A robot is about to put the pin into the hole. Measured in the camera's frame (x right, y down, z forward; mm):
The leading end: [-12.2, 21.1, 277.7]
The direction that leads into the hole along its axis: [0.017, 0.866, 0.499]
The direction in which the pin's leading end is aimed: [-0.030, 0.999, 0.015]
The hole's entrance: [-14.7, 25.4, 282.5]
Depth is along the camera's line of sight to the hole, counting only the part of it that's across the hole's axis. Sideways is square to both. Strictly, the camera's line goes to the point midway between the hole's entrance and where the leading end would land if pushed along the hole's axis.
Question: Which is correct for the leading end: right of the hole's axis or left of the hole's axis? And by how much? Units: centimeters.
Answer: 0.24 cm right

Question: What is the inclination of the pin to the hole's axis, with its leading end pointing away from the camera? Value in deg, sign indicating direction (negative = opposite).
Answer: -29

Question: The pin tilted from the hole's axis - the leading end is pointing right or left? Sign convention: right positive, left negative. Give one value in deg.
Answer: -5

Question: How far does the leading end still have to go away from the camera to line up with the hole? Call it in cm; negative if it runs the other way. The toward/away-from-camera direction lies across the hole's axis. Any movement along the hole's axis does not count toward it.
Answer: 0.21
